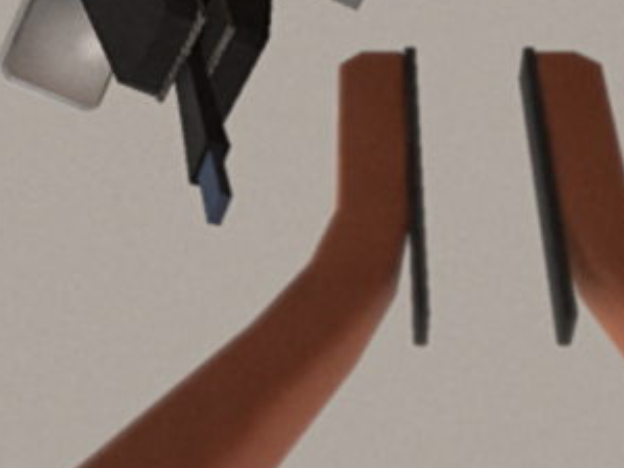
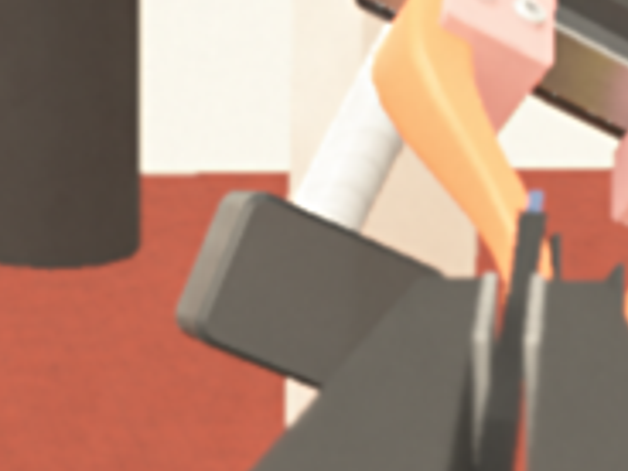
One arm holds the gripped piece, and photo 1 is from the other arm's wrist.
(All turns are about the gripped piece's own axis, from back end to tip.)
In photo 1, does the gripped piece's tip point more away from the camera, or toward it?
Toward

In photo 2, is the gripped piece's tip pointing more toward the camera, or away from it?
Away
